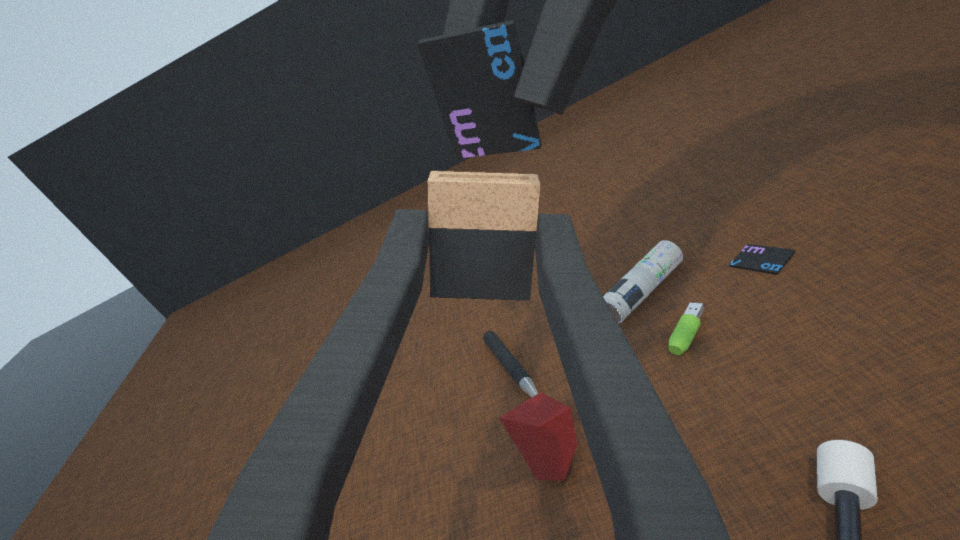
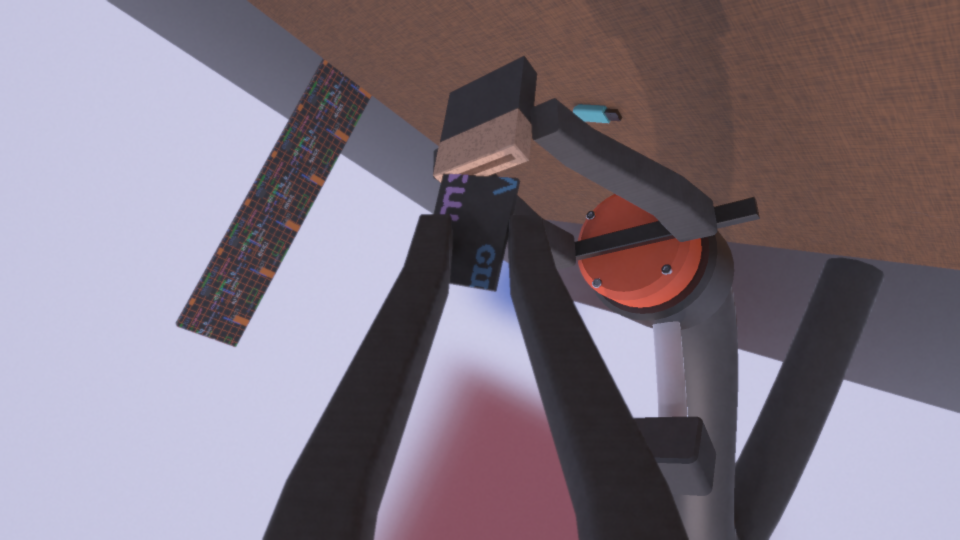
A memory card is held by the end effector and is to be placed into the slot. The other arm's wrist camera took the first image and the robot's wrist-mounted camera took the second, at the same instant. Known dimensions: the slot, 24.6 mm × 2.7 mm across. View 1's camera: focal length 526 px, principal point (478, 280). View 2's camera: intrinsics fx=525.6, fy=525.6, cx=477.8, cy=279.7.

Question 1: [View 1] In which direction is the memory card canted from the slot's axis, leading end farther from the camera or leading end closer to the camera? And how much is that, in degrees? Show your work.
If it were straight, the memory card would be seen about 75° from end-on
It's seen about 62° from end-on
Its back end leans 75 - 62 = 13° closer to the camera, so its leading end points farther from the camera
Answer: Farther, 13 degrees

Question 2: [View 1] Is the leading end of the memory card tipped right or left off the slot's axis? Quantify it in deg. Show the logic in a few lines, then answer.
Leading end at (497, 152)
30 mm back along its center line: (466, 40)
If it were straight, that would be at (503, 29)
The difference has a component of 35.7 px left
At about 4.19 px/mm, that's 35.7 / 4.19 = 8.5 mm
Its back end leans asin(8.5 / 30) = 16° that way, so its leading end points right
Answer: Right, 16 degrees

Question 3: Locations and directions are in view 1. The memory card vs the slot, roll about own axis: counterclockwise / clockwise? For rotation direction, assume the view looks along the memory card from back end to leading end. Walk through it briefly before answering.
Across its leading end, its midline runs from (457, 157) to (541, 146)
Matched to the slot, that would run from (455, 162) to (541, 141)
So it's rolled about 15° clockwise
Answer: Clockwise

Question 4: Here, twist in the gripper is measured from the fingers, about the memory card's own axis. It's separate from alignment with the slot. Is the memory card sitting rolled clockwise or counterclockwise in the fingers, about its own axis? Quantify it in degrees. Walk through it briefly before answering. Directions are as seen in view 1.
Across its leading end, its midline runs from (457, 157) to (541, 146)
Square in the fingers, that would run from (465, 147) to (533, 157)
So it's rolled about 25° counterclockwise
Answer: Counterclockwise, 25 degrees

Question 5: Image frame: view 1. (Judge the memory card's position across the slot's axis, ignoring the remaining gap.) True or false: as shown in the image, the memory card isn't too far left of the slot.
True

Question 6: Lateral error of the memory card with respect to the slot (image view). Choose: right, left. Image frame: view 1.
Right

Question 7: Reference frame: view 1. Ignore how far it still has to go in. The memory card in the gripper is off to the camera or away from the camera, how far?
Away from the camera, 2.8 mm.

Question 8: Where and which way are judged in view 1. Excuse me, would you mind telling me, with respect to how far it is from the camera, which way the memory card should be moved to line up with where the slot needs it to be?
Nearer the camera

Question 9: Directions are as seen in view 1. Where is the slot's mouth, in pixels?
(484, 176)

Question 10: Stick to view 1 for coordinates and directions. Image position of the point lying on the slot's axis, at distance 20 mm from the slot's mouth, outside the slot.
(486, 100)

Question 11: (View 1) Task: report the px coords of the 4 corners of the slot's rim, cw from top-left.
(439, 173), (528, 176), (529, 179), (438, 176)

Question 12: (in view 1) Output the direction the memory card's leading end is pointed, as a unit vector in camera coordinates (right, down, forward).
[0.27, 0.72, 0.64]

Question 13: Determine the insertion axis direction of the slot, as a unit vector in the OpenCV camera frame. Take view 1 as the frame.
[-0.03, 0.87, 0.49]

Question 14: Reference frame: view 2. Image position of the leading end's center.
(480, 176)

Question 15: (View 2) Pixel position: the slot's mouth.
(479, 169)

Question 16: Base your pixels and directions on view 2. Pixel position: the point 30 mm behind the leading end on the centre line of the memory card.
(457, 278)

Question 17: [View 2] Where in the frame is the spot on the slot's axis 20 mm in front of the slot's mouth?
(470, 224)

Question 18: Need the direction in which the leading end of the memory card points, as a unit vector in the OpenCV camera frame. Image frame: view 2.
[0.21, -0.97, 0.12]

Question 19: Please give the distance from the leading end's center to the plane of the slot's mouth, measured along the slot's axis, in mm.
6.1 mm

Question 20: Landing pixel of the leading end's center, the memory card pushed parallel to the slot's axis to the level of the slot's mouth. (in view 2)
(483, 160)

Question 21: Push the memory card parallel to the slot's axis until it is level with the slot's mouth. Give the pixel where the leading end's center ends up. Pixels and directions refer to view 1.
(496, 173)
